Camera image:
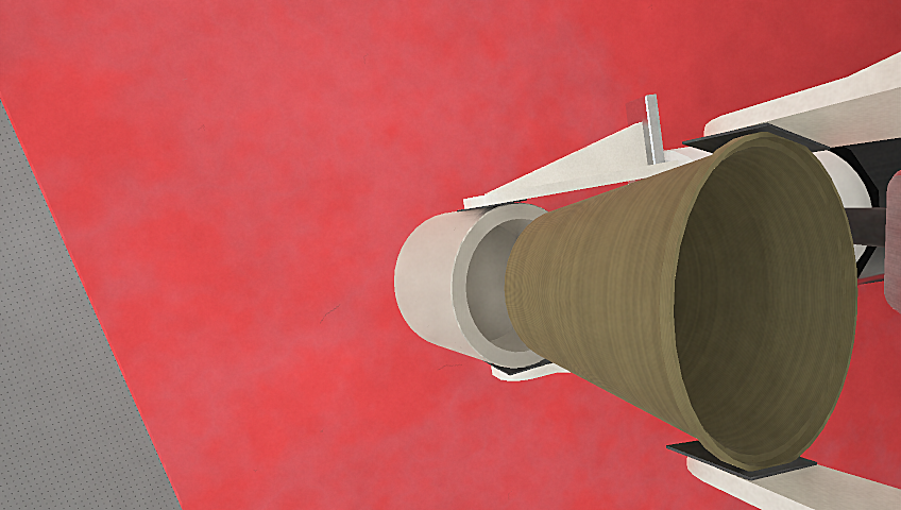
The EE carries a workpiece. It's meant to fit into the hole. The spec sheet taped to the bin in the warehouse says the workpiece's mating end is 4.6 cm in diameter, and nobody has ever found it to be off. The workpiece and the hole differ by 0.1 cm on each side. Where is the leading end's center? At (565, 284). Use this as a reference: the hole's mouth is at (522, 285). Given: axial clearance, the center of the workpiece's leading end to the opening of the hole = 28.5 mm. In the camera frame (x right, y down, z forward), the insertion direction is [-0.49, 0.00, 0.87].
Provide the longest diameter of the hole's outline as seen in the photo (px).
133
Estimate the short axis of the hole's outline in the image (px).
106
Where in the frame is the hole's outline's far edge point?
(572, 289)
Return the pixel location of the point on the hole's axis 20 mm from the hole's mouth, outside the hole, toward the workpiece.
(560, 288)
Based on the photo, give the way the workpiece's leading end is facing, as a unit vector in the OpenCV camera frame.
[-0.49, 0.00, 0.87]
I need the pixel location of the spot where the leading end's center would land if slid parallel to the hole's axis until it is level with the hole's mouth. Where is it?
(510, 280)
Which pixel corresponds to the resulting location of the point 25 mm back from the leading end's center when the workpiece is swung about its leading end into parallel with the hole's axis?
(632, 289)
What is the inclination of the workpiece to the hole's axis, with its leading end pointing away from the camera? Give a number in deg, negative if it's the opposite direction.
0
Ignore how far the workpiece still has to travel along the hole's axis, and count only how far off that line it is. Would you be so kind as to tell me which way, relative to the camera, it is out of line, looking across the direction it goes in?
Toward the camera
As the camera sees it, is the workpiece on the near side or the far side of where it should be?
the near side
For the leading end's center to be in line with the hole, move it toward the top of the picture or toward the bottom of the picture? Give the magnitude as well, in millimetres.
1.2 mm down
